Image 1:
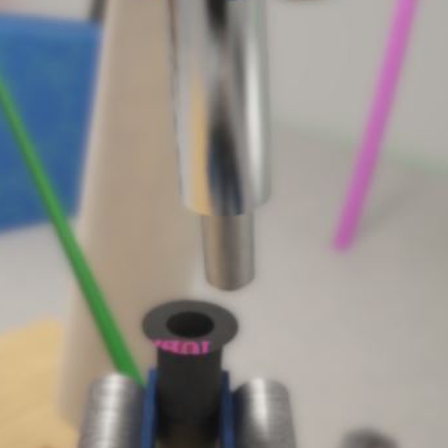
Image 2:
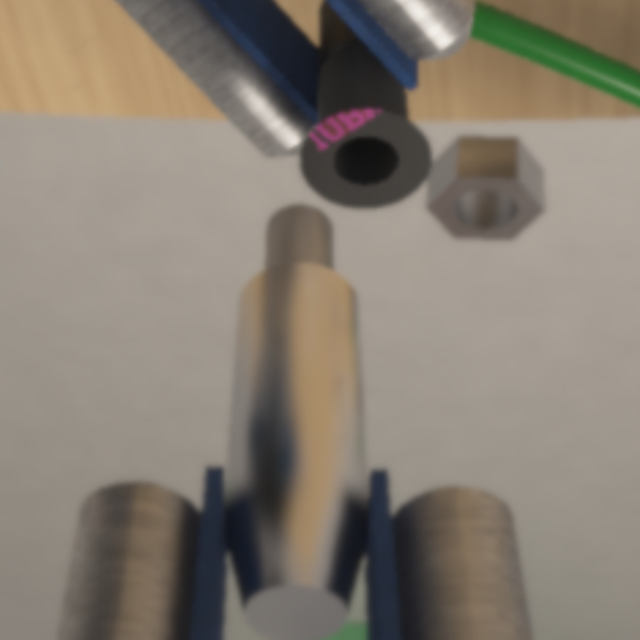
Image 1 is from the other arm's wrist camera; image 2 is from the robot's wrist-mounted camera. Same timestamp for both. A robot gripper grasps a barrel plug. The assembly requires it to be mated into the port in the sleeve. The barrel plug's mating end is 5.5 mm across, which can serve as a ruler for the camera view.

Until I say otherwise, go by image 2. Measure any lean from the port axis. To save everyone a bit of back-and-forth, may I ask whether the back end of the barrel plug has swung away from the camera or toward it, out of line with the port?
Toward
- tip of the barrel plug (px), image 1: (230, 281)
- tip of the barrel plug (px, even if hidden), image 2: (299, 225)
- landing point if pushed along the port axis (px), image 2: (300, 158)
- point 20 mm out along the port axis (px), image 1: (194, 170)
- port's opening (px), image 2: (366, 160)
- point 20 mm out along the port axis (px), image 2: (374, 328)
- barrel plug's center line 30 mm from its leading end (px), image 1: (216, 4)
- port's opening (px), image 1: (190, 324)

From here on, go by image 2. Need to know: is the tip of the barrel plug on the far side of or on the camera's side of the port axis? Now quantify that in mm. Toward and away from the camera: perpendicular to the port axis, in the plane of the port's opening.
0 mm
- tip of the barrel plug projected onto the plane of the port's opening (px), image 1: (226, 344)
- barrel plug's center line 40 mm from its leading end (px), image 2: (295, 613)
